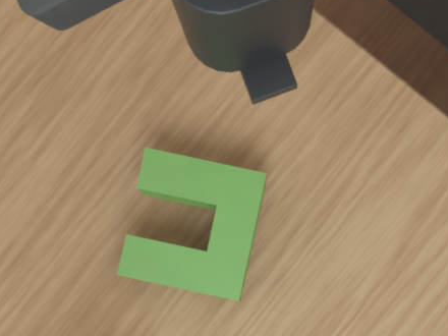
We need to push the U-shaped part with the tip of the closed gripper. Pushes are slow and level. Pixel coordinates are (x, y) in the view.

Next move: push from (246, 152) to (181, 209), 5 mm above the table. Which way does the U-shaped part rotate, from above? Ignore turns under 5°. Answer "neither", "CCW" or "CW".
CCW
